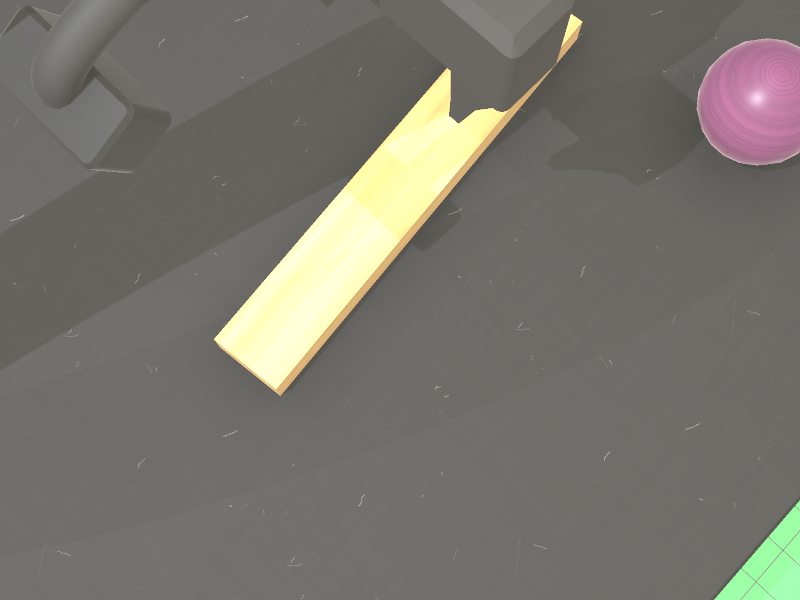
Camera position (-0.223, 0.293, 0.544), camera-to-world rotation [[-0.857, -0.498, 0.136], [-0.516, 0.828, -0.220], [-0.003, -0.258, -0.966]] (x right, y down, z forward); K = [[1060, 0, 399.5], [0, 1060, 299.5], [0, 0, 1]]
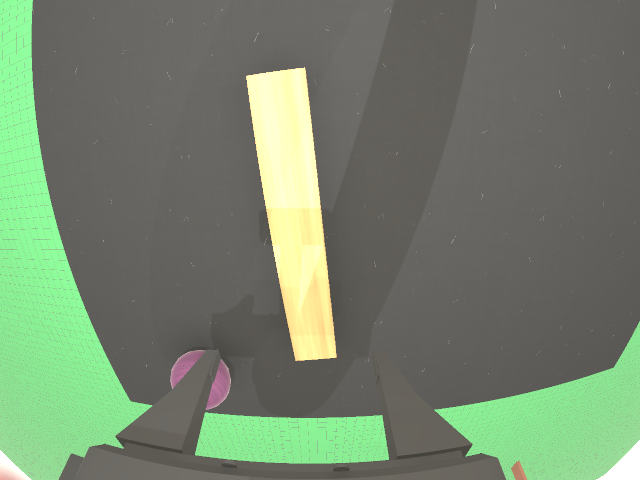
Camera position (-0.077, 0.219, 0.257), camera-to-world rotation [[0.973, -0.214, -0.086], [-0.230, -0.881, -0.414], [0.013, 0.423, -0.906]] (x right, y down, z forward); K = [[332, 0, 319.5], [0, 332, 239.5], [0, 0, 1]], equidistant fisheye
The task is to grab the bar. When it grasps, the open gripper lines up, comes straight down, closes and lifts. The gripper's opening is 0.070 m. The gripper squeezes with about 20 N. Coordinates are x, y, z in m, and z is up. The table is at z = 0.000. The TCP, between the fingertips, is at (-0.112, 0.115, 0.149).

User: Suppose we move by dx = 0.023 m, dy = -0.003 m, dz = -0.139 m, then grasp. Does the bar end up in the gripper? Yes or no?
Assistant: No

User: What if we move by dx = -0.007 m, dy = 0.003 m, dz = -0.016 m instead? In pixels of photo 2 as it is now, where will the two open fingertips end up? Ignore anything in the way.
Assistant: (212, 329) and (352, 331)

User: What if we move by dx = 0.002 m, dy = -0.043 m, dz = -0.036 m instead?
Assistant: (262, 362) and (375, 361)

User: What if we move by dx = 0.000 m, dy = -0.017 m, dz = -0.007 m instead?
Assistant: (236, 368) and (374, 368)

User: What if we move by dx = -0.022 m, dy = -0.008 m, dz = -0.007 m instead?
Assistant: (191, 360) and (327, 365)

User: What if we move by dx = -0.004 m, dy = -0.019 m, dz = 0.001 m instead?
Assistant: (227, 382) and (368, 383)

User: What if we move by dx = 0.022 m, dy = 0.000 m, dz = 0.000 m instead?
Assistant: (264, 348) and (418, 344)

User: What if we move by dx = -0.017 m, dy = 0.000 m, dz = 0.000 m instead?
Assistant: (189, 357) and (335, 362)

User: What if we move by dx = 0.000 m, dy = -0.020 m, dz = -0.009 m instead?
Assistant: (239, 368) and (374, 368)
